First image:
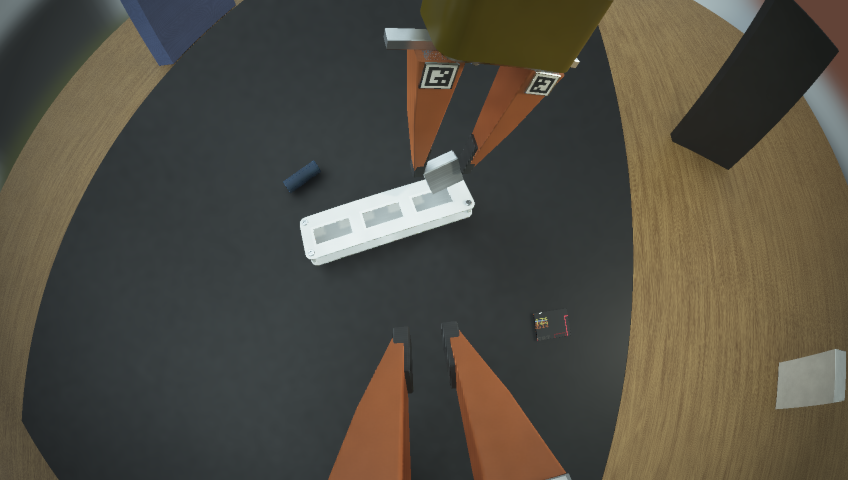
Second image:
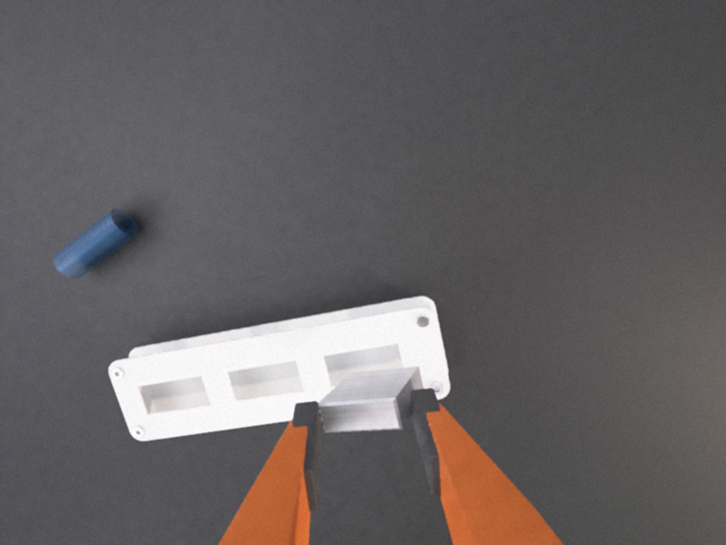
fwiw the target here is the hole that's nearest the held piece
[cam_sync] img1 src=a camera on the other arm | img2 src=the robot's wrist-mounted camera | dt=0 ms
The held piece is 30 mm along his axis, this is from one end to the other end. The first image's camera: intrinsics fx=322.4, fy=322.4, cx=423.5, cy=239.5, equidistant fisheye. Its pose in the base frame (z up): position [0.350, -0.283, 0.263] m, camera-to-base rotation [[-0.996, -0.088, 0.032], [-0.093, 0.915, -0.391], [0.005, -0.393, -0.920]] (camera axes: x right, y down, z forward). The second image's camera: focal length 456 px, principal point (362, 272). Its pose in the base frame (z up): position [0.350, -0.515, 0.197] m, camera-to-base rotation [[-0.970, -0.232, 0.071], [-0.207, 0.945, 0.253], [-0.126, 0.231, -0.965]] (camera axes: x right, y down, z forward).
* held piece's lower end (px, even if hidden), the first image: (445, 183)
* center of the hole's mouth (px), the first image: (432, 199)
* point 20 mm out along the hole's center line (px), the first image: (432, 186)
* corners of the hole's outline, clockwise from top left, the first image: (411, 197), (446, 186), (452, 200), (417, 211)
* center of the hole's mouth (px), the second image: (363, 366)
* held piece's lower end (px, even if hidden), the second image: (387, 381)
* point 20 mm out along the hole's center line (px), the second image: (357, 389)
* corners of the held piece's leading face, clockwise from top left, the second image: (353, 373), (417, 367), (422, 389), (358, 394)
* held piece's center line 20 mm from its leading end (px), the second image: (368, 403)
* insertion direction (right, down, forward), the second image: [0.13, -0.23, 0.96]
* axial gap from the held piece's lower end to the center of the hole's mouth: 19 mm
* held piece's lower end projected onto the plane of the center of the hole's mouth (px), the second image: (390, 361)
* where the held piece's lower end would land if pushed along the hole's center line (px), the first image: (444, 194)

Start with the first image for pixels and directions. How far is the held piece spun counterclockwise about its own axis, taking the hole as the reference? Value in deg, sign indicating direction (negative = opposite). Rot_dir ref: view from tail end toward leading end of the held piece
2

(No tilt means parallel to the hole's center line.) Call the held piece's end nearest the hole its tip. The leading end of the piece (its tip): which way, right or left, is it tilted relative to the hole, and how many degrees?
Right, 15°

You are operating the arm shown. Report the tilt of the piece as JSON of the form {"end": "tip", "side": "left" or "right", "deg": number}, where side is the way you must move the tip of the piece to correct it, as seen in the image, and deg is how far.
{"end": "tip", "side": "left", "deg": 15}

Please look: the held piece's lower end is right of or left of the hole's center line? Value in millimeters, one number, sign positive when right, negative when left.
11

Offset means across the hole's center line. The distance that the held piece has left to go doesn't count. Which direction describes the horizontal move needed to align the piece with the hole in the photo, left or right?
Left

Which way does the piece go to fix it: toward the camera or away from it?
Toward the camera, 6 mm.

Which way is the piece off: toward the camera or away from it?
Away from the camera, 6 mm.

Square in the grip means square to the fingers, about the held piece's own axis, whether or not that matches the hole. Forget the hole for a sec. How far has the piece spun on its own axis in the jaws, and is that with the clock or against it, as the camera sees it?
8 degrees against the clock

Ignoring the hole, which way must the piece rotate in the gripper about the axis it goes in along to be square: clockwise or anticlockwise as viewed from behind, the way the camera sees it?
clockwise

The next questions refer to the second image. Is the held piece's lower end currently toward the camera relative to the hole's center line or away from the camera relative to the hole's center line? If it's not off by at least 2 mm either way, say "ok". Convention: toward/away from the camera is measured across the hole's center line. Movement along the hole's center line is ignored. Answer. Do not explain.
toward

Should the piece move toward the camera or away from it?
away
